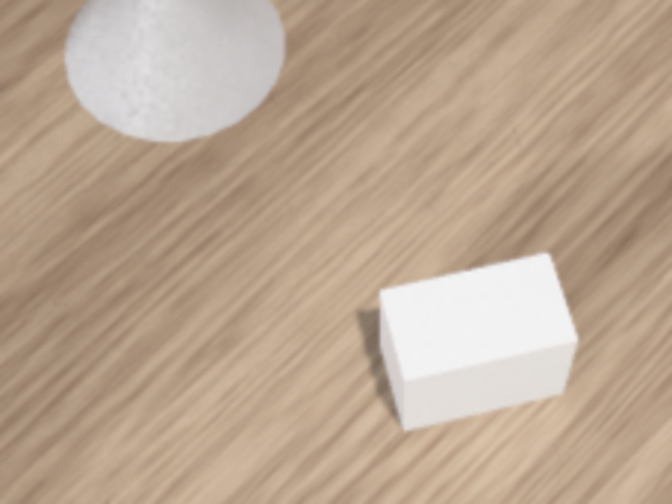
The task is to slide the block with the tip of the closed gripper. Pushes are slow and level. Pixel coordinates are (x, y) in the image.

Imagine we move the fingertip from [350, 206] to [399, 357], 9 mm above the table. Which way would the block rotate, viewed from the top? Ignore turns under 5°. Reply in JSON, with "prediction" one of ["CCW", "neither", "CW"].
{"prediction": "CCW"}

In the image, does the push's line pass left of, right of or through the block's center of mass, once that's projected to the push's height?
Left of it

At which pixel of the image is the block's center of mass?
[474, 344]

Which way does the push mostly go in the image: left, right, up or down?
down
